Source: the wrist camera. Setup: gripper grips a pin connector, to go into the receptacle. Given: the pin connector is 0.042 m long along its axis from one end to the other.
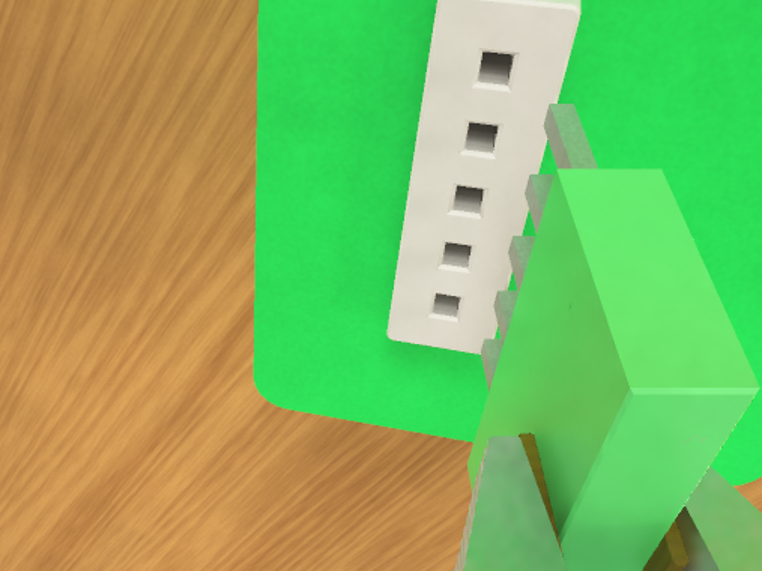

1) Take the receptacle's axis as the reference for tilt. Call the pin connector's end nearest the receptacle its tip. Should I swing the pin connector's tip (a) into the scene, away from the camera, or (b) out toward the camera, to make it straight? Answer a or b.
a
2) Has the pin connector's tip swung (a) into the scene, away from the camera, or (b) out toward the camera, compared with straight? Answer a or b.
b
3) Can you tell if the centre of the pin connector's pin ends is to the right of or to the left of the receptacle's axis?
right
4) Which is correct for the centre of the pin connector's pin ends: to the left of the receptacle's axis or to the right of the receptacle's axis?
right
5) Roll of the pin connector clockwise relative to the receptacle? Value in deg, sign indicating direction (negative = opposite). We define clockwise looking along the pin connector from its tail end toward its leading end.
0
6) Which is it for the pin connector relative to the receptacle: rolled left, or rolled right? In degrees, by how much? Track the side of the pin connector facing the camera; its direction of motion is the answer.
0 degrees
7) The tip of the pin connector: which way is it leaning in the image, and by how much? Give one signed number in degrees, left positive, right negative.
13°
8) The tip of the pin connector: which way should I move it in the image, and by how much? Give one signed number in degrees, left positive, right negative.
-13°
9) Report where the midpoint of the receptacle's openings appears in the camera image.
(467, 201)
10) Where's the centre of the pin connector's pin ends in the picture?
(520, 244)
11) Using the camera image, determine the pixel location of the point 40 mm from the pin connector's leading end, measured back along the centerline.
(600, 537)
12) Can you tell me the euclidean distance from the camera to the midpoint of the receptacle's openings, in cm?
12.0 cm
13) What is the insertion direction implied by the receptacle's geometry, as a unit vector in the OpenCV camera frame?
[0.24, -0.73, 0.64]
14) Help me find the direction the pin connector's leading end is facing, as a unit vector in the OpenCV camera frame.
[0.00, -0.80, 0.60]
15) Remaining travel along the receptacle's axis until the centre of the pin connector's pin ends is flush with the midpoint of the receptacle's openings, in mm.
8.7 mm
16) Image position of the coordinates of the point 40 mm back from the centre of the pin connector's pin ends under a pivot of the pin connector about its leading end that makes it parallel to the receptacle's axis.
(496, 505)
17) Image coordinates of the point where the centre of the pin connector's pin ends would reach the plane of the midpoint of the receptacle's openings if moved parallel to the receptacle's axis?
(524, 203)
